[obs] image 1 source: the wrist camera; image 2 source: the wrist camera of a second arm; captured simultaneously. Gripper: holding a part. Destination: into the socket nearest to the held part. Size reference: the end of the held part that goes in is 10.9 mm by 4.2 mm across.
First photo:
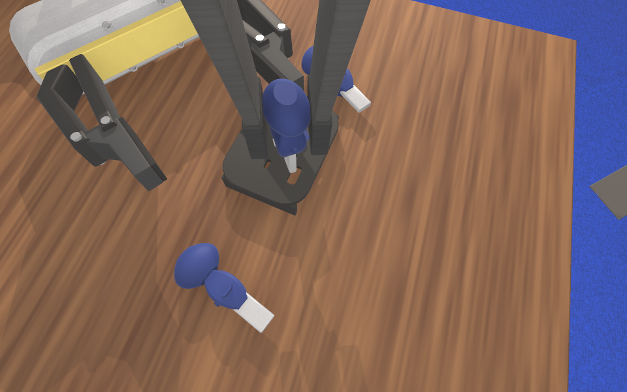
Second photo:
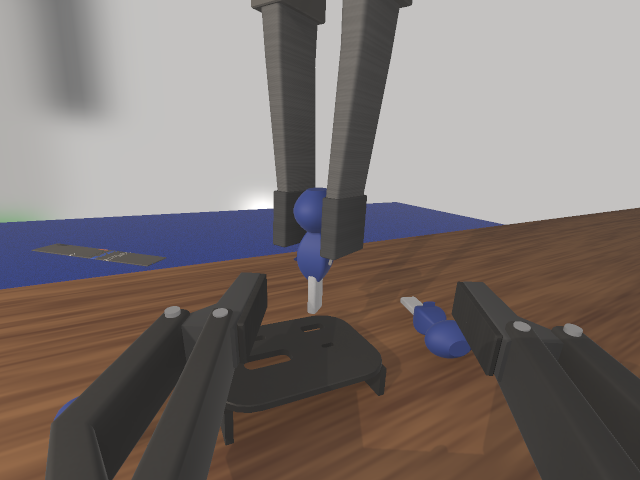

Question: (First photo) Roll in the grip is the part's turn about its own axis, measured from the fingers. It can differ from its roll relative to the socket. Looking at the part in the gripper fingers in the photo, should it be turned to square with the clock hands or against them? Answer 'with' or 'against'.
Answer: with

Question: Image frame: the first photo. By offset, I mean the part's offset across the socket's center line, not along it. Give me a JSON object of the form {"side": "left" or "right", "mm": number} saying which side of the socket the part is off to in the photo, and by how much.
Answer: {"side": "left", "mm": 1.9}

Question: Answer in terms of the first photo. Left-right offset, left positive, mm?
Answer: 1.9 mm

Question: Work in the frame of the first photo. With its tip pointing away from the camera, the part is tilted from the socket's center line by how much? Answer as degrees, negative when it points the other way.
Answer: -2

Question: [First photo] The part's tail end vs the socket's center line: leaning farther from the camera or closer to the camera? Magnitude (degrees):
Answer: 2° farther

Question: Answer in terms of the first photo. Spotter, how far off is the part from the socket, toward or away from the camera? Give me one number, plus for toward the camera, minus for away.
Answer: -1.0 mm

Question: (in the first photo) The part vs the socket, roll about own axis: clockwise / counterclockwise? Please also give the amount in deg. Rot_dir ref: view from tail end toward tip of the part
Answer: 44° counterclockwise

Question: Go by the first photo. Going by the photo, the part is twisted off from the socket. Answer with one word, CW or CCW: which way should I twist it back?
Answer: CW
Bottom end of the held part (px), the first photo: (290, 164)
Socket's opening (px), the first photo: (294, 174)
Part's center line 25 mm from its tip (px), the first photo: (288, 140)
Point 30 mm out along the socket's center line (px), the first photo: (293, 149)
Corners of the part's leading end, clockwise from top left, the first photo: (284, 158), (290, 156), (296, 171), (290, 173)
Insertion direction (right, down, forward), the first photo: [-0.03, 0.37, 0.93]
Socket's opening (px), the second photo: (312, 327)
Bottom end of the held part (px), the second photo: (314, 309)
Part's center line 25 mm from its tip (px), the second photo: (316, 261)
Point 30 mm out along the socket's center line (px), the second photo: (314, 272)
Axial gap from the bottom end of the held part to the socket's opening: 11.4 mm
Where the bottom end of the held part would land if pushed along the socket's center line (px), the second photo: (313, 329)
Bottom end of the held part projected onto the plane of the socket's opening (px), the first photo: (291, 173)

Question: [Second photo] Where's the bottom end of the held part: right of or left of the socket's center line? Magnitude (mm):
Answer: 0.9 mm right

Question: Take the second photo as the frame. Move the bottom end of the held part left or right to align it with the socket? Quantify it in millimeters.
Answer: 0.9 mm left
